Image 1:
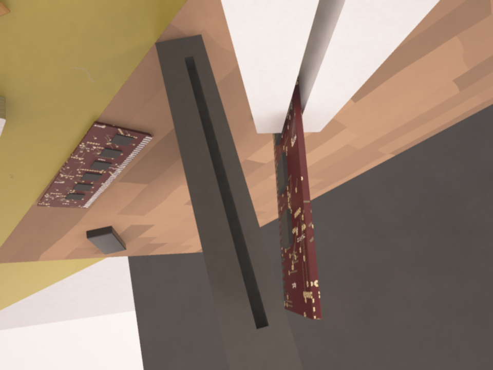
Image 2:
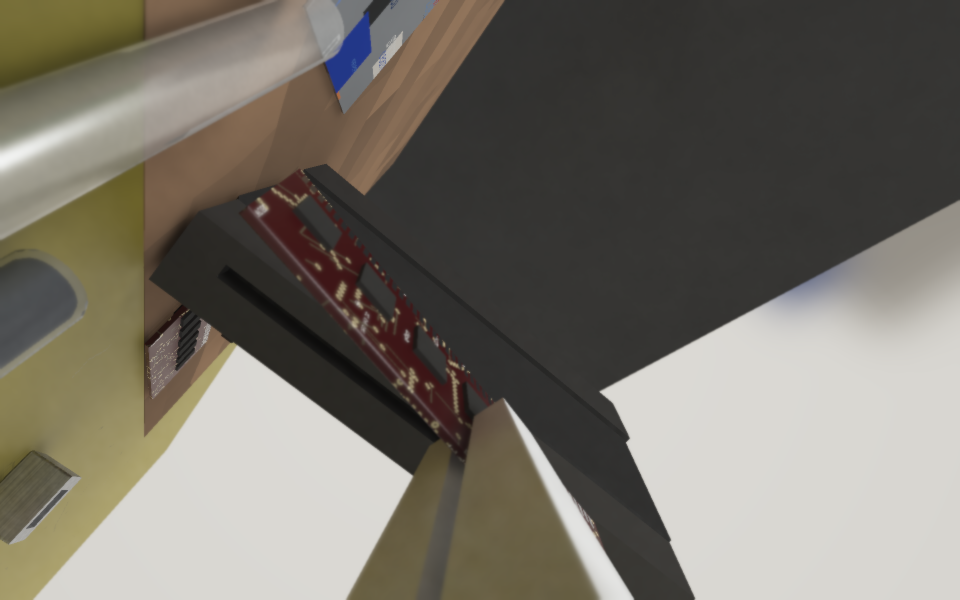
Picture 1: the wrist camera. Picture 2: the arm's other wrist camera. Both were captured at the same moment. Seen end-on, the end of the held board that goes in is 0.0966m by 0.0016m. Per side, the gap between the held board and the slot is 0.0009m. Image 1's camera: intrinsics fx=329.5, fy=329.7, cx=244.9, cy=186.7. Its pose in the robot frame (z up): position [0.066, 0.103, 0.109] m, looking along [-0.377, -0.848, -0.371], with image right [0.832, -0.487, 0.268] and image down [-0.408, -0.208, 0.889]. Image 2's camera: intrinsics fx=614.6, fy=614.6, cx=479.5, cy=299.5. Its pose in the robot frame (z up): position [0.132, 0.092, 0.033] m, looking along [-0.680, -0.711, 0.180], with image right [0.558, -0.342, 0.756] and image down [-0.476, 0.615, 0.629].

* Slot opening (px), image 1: (219, 169)
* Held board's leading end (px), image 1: (275, 142)
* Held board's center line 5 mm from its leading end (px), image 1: (277, 134)
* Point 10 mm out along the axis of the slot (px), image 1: (217, 154)
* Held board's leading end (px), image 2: (462, 370)
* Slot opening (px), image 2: (410, 415)
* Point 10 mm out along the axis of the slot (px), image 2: (404, 437)
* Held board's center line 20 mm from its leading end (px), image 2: (468, 424)
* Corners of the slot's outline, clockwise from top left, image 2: (229, 266), (577, 535), (567, 544), (219, 279)
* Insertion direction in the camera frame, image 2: [0.00, -0.27, 0.96]
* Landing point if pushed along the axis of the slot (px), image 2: (463, 354)
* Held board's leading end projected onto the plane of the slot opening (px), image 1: (272, 155)

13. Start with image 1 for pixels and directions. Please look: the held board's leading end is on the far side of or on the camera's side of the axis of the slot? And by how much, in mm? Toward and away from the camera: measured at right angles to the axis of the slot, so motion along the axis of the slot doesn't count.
Far side, 6 mm

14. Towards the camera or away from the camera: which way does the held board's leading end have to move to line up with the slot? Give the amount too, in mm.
Towards, 6 mm

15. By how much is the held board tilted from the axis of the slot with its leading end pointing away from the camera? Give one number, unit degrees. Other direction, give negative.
6

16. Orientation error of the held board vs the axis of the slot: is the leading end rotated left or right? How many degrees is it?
Left, 1°

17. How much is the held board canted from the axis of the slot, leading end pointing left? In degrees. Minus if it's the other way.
1

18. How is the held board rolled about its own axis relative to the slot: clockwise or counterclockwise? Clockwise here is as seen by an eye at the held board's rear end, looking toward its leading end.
Clockwise

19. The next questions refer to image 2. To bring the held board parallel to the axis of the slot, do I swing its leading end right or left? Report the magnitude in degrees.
Right, 5°

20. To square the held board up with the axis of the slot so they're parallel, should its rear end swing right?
No

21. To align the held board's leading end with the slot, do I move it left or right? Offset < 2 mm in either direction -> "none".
Left

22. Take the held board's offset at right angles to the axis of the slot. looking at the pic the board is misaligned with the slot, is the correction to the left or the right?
to the left

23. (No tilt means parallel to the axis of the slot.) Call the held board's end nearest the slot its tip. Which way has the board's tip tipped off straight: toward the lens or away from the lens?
Toward the lens, by 4°.
